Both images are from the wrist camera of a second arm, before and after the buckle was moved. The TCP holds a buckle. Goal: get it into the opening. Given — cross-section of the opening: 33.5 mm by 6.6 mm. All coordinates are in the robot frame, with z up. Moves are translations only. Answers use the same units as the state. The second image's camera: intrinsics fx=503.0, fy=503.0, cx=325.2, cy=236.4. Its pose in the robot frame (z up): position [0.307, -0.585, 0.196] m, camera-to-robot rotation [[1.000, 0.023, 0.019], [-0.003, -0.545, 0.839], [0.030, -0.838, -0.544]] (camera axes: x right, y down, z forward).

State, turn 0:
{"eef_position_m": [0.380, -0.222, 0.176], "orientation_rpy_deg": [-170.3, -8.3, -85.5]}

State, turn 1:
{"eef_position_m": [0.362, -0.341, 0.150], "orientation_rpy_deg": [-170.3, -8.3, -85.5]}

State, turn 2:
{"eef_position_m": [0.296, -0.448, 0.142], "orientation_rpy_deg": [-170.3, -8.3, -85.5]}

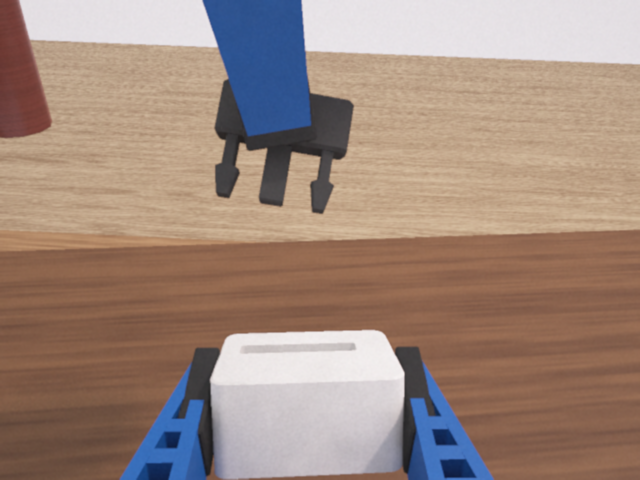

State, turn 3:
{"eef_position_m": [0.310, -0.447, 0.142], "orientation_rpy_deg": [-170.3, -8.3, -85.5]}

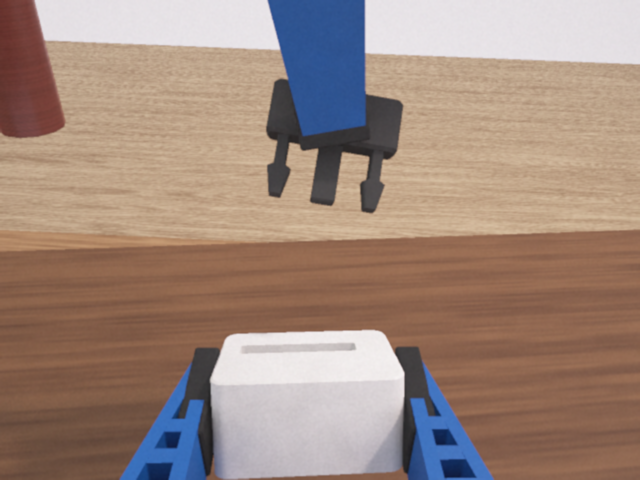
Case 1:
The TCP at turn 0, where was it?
[0.380, -0.222, 0.176]

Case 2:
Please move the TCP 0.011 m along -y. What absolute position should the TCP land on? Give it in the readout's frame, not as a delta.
[0.310, -0.458, 0.142]
